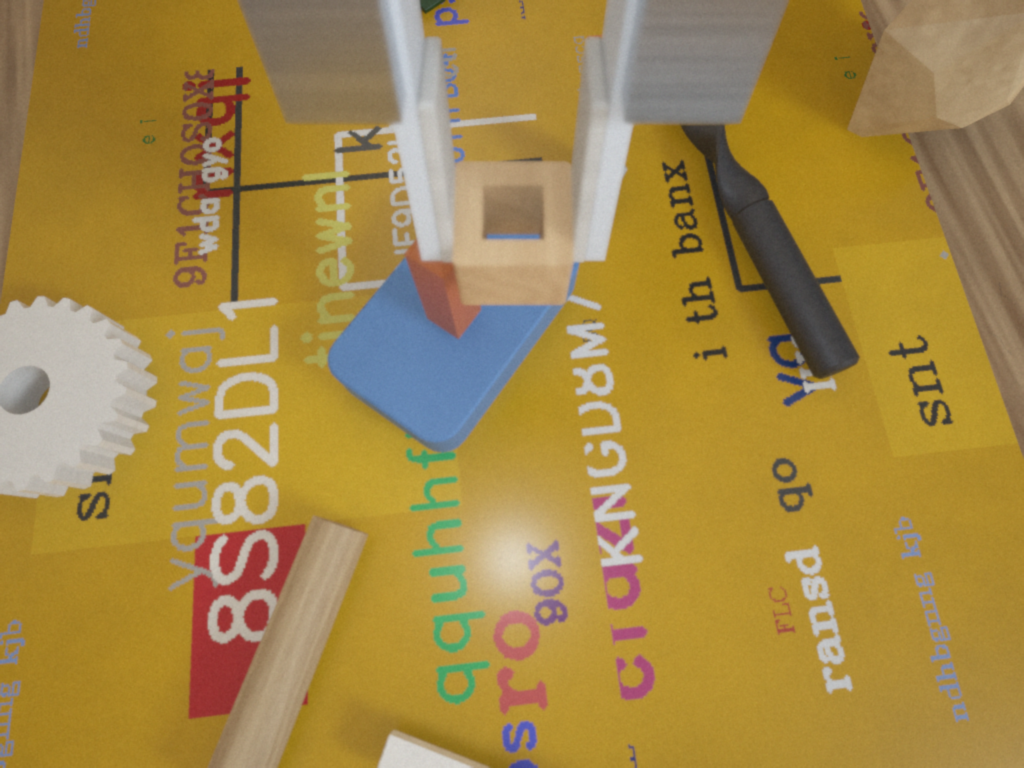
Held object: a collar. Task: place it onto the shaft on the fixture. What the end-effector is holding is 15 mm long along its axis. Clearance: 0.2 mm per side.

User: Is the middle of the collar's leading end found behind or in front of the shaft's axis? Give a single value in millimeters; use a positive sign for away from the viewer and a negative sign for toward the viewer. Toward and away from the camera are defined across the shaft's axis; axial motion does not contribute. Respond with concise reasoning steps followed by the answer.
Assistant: Leading end at [513, 258], shaft at [437, 244]
Gap along the axis ≈ 2.1 mm
Pushed straight on, it lands at [513, 263]
Its miss has a component of 28.4 px toward the viewer
Scale that way ≈ 4.79 px/mm
Offset = 28.4 / 4.79 = 5.9 mm
=> -5.9
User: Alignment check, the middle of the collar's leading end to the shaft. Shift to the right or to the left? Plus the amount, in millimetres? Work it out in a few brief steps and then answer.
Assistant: Leading end at [513, 258], shaft at [437, 244]
Gap along the axis ≈ 2.1 mm
Pushed straight on, it lands at [513, 263]
Its miss has a component of 72.8 px to the right
Scale that way ≈ 5.34 px/mm
Offset = 72.8 / 5.34 = 13.6 mm
=> Left, 13.6 mm
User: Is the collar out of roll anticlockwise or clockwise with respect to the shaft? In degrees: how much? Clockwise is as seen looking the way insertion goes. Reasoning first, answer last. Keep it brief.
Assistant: Across its leading end, its midline runs from [462, 258] to [564, 258]
Matched to the shaft, that would run from [471, 232] to [555, 285]
So it's rolled about 35° anticlockwise
=> Anticlockwise, 35°
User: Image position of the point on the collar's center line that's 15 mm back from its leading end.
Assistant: [513, 212]
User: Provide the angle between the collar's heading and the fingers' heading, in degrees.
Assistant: 11°
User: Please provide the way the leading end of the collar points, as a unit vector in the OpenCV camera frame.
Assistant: [0.00, 0.28, 0.96]
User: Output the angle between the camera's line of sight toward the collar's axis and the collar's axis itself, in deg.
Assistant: 28°
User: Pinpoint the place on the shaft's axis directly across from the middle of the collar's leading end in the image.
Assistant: [436, 238]
